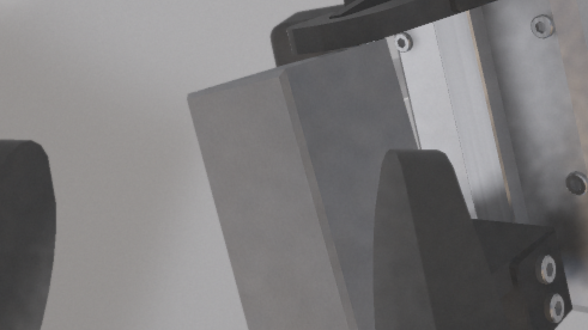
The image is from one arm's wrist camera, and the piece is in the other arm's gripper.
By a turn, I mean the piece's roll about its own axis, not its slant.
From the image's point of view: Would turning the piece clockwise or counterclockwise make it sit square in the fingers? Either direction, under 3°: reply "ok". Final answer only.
Clockwise
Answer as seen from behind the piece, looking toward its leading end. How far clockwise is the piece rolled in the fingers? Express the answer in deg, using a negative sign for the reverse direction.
6
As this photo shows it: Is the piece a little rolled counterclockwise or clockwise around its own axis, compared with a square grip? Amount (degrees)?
Counterclockwise, 6°
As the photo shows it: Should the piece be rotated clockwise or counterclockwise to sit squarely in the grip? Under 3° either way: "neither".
Clockwise
